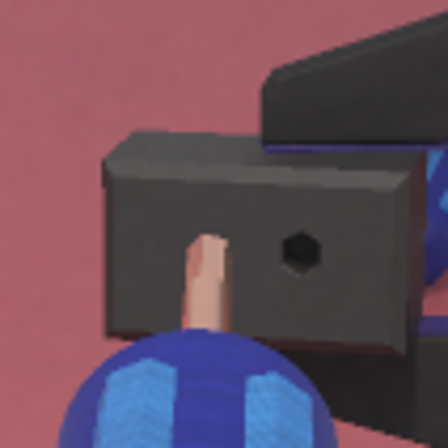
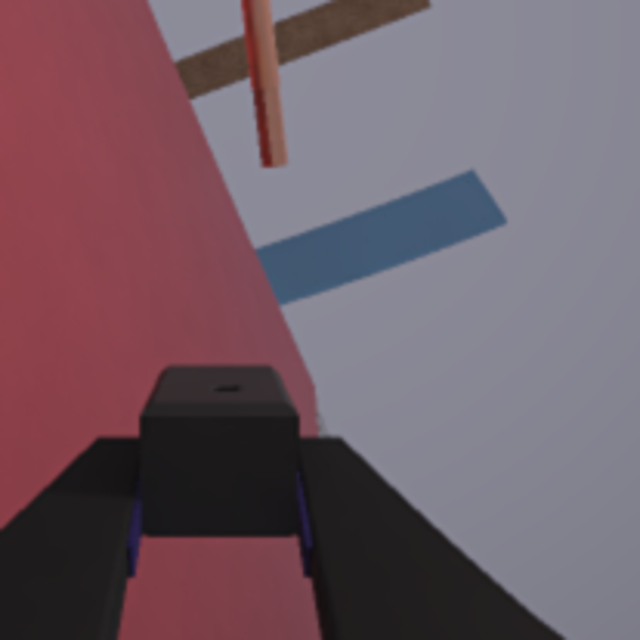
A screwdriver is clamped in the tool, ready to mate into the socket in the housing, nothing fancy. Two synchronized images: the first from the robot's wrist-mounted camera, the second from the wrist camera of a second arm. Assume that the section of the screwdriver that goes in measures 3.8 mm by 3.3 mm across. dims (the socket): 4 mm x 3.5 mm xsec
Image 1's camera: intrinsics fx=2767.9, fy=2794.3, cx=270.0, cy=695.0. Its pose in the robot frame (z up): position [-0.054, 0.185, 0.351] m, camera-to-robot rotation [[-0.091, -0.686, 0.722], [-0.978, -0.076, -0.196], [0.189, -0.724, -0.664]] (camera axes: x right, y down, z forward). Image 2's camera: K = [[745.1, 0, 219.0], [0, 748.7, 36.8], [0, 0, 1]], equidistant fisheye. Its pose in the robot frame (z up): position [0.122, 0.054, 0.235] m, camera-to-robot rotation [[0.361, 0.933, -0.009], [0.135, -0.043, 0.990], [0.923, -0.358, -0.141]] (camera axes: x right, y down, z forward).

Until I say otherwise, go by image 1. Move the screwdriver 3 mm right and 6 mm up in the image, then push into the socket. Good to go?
Not yet. That move goes the wrong way. Tilt the screwdriver's tail end 10° left and 7° up in the image, pivoting on its leading end. Twist it 16° clockwise, as seen from its tail end. Move the screwdriver 3 mm right and 6 mm down in the image. Then slide it straight in.
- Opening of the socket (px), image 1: (301, 254)
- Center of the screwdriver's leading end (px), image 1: (209, 253)
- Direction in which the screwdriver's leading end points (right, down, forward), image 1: [0.00, -0.48, 0.88]
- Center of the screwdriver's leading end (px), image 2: (275, 166)
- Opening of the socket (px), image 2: (226, 388)
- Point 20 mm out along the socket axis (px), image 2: (226, 227)
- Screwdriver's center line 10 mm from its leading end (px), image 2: (266, 89)
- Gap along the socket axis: 28 mm
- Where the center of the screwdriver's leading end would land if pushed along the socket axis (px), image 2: (276, 382)
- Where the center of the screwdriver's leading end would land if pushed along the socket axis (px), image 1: (265, 185)
